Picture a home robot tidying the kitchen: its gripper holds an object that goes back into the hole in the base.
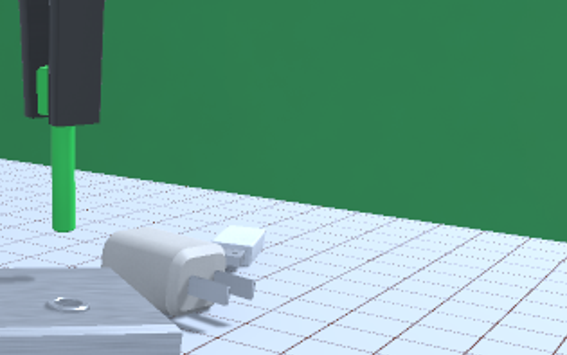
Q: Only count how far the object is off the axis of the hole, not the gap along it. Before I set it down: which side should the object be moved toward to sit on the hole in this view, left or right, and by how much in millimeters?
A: Right, 2 millimeters
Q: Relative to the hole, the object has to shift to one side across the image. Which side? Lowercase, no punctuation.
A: right
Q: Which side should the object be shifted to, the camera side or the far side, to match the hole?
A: The camera side, 30 mm.
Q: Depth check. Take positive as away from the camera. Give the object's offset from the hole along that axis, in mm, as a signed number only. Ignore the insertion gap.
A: +30
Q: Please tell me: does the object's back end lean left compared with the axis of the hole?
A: yes
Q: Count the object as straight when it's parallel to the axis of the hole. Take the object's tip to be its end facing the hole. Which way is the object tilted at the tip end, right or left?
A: Right
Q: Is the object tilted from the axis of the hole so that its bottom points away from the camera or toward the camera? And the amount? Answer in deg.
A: away, 3°
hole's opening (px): (68, 302)
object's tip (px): (63, 230)
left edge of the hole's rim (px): (53, 301)
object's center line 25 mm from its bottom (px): (63, 137)
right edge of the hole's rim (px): (82, 303)
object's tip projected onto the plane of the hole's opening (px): (61, 272)
